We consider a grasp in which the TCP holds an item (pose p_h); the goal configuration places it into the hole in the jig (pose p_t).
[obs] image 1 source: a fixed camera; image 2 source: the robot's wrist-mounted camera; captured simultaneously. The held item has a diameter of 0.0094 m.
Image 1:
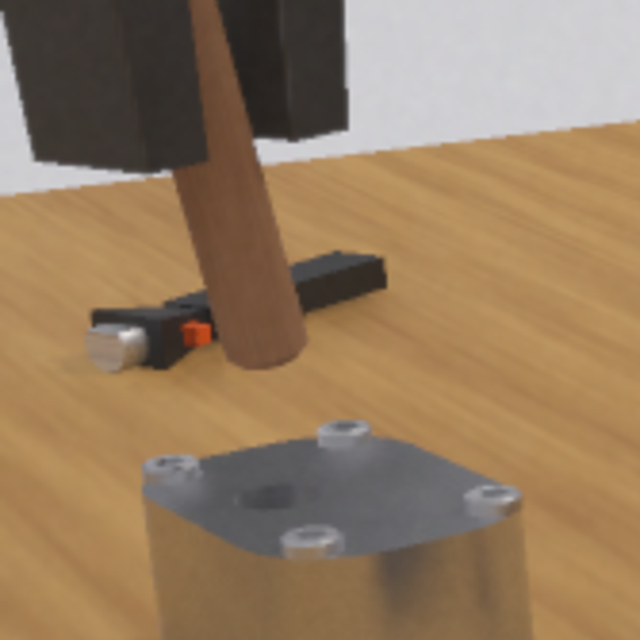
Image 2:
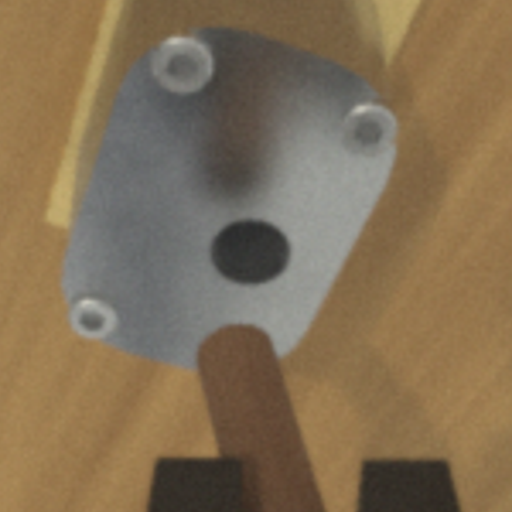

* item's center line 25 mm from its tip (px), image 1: (212, 153)
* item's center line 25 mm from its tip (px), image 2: (278, 505)
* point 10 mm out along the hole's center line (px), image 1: (269, 413)
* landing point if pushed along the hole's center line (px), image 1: (285, 490)
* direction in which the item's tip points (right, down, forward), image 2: [-0.21, -0.79, 0.58]
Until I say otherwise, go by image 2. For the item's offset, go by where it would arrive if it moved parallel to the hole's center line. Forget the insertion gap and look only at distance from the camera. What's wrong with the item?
Too far from the camera.
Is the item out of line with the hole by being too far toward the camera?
No
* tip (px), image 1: (269, 357)
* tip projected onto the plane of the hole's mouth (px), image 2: (232, 260)
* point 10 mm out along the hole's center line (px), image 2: (251, 306)
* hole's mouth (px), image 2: (250, 253)
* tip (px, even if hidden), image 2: (232, 347)
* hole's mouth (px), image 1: (278, 496)
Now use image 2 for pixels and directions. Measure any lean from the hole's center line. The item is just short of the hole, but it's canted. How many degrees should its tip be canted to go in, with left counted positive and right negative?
-11°
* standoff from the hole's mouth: 15.9 mm
